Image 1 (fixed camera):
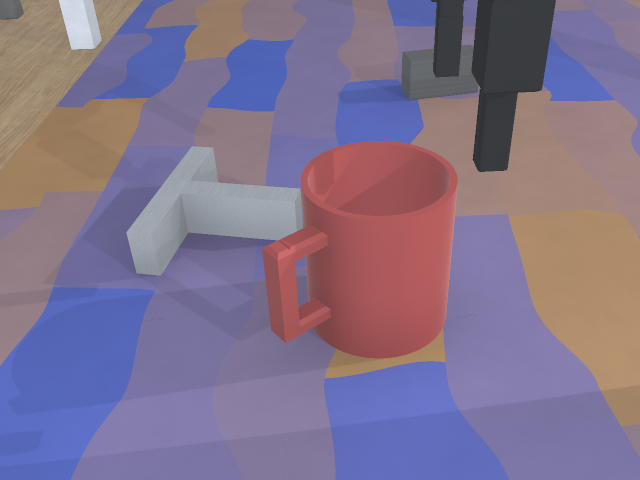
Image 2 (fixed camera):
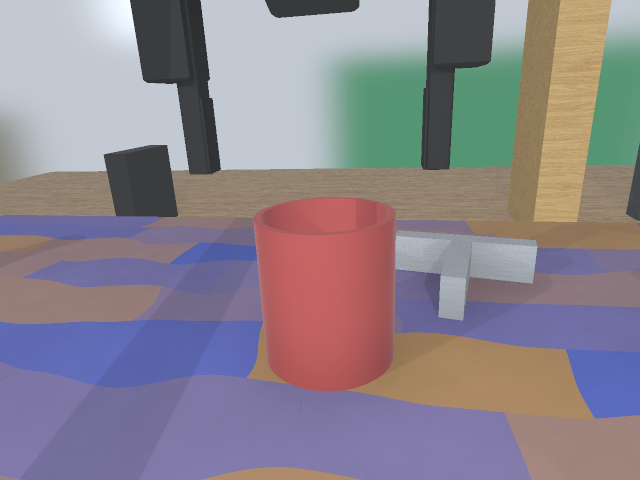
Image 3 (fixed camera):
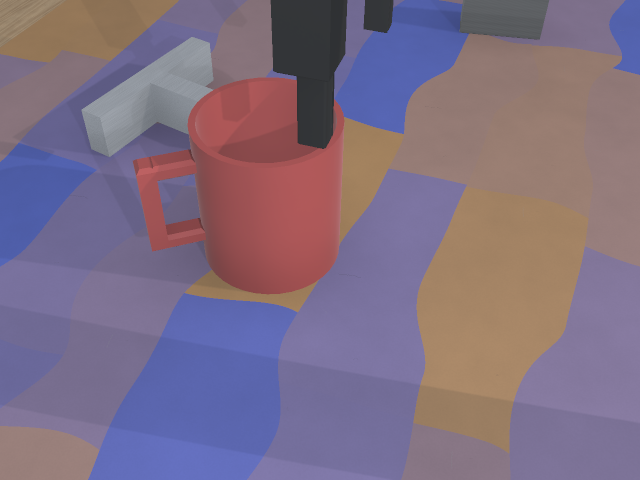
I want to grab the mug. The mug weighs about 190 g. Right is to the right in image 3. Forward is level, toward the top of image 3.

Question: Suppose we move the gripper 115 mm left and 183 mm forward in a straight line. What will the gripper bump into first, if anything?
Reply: Nothing
